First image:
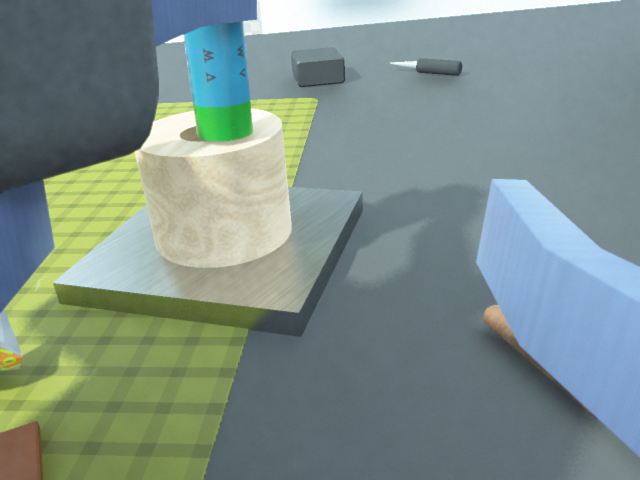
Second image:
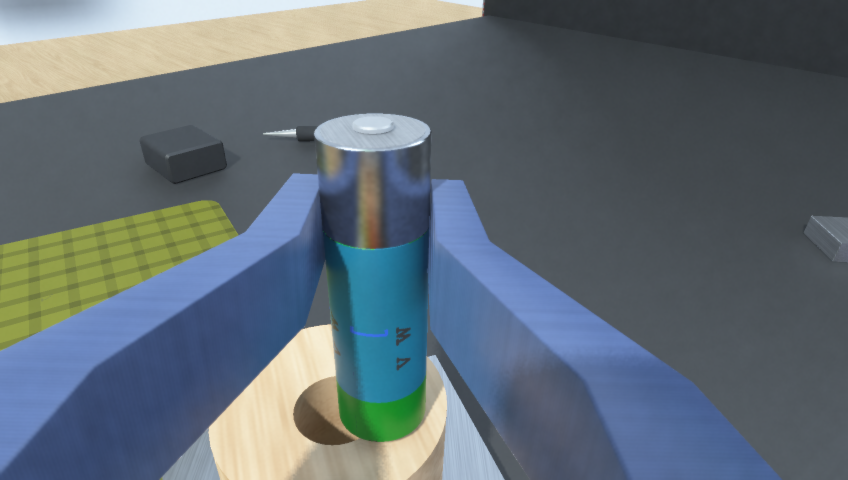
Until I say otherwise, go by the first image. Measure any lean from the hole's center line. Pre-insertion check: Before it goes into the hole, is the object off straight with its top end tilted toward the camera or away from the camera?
Its top end is tilted 2° away from the camera.
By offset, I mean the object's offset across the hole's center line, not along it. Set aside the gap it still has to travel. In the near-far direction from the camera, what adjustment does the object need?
Move it farther from the camera.
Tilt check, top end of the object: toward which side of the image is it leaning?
Right
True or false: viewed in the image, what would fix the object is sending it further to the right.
False
